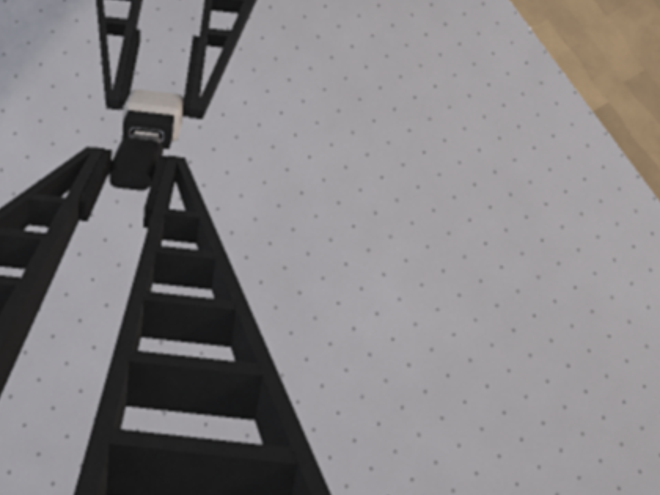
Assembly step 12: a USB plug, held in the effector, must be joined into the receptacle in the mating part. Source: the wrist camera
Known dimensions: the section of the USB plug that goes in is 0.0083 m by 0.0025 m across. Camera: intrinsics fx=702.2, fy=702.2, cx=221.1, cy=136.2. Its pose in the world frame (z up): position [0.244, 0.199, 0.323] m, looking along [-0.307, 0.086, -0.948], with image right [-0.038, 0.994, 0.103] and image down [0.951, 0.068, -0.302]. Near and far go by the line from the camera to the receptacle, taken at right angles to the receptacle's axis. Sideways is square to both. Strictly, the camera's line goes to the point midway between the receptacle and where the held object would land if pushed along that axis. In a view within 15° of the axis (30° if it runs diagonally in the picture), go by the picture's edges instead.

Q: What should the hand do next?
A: It's lined up and straight, so guide it straight in.
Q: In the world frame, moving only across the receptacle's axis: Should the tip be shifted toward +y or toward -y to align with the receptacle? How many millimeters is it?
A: 0 mm
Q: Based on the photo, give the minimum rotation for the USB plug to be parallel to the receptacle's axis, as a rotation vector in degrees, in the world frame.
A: [0, 0, 0]
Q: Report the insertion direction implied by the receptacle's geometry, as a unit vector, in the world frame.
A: [-0.63, 0.09, -0.77]
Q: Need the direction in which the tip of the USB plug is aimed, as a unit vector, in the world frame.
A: [-0.63, 0.09, -0.77]
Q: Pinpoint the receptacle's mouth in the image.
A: (146, 134)
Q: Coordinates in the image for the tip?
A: (145, 138)
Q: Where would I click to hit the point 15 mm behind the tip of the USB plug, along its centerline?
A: (137, 160)
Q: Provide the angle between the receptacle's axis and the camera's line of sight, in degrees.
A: 22.7
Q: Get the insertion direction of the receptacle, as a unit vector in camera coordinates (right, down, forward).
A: [0.03, -0.36, 0.93]
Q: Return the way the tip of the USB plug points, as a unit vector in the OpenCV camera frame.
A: [0.04, -0.36, 0.93]
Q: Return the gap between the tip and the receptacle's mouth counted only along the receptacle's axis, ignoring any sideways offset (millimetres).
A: 3
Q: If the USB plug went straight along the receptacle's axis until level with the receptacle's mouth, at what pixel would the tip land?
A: (146, 134)
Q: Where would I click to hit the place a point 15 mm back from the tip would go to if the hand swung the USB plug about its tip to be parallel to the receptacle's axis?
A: (137, 160)
